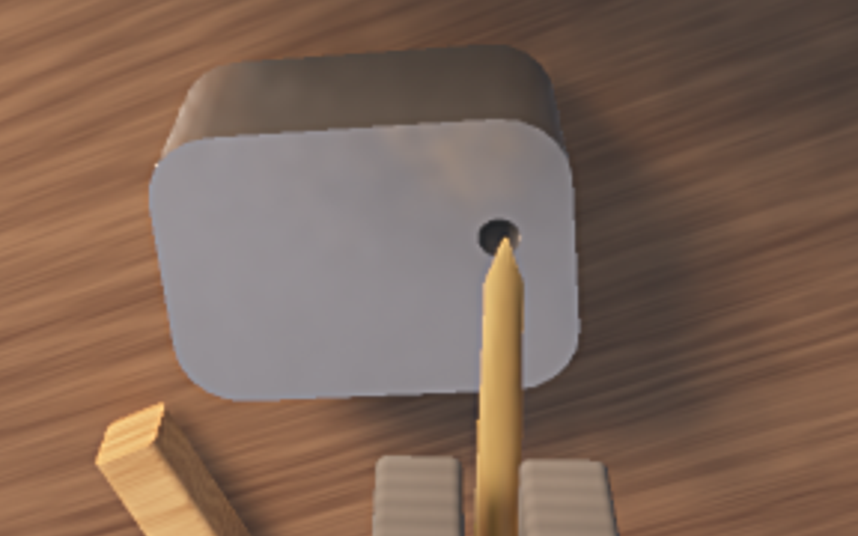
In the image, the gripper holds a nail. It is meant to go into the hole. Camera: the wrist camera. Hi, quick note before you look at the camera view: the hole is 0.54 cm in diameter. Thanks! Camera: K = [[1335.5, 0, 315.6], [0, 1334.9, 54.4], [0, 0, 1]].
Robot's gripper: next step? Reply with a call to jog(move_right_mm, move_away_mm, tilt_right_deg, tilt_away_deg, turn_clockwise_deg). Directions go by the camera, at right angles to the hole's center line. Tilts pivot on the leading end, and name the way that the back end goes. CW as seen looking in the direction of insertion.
jog(-0.8, 4.0, 5, -18, 0)
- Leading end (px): (505, 240)
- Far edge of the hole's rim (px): (500, 256)
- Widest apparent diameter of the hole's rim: 43 px
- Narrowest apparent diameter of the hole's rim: 38 px
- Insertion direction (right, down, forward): [0.08, -0.37, 0.93]
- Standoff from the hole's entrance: 7.8 mm
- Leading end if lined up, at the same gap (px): (502, 270)
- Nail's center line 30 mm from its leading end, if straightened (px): (520, 392)
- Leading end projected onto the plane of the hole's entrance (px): (502, 209)
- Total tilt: 18°
